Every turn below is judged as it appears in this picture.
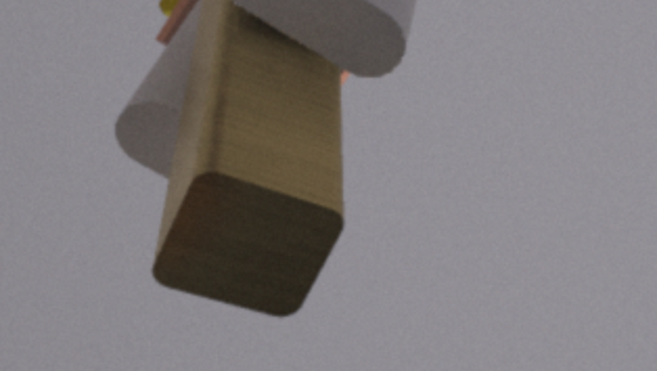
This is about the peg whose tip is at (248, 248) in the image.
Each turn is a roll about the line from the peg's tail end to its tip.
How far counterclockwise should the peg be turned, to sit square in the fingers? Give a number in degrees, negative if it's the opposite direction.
-8

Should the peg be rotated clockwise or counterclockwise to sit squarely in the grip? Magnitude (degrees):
8 deg clockwise
